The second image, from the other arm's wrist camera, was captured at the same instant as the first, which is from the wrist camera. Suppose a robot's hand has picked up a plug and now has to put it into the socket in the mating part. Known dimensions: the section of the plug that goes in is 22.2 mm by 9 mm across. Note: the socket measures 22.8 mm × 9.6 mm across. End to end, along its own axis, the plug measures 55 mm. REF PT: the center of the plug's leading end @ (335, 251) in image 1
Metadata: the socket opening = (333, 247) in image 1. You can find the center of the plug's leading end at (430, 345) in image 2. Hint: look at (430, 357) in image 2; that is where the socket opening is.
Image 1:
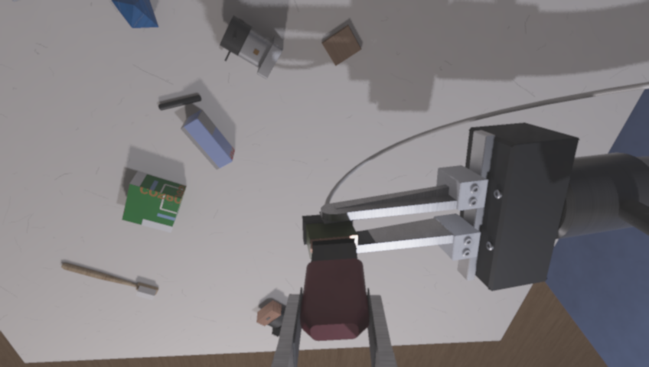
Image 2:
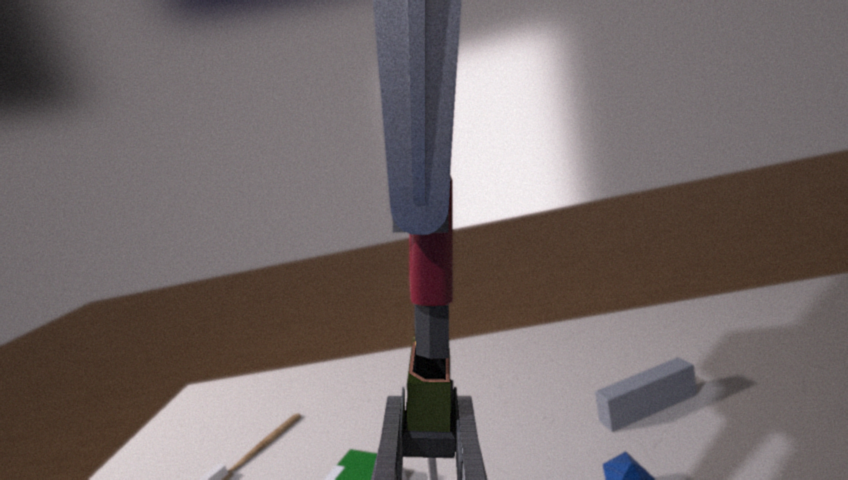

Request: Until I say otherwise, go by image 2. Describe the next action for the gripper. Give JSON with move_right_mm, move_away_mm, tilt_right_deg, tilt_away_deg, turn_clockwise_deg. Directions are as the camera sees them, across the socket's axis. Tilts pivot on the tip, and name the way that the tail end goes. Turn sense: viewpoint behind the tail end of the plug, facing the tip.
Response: {"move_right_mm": -0.1, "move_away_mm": -0.1, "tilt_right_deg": 1, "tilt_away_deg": -11, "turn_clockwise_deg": 5}

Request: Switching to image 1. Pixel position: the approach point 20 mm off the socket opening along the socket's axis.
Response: (341, 269)

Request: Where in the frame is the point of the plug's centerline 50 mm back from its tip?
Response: (334, 323)

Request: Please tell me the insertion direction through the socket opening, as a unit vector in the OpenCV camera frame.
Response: [-0.16, -0.36, 0.92]

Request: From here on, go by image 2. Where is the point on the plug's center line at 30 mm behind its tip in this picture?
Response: (429, 245)

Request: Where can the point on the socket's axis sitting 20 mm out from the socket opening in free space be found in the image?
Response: (430, 296)

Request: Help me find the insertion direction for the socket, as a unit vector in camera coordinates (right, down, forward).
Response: [0.00, 0.95, 0.31]

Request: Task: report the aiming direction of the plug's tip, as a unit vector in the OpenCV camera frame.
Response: [0.01, 0.99, 0.14]

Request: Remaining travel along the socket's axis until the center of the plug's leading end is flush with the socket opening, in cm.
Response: 0.42 cm

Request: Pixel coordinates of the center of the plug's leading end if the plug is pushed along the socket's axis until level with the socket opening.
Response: (430, 357)

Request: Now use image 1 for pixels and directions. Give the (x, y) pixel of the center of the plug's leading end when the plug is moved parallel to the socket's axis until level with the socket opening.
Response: (333, 247)
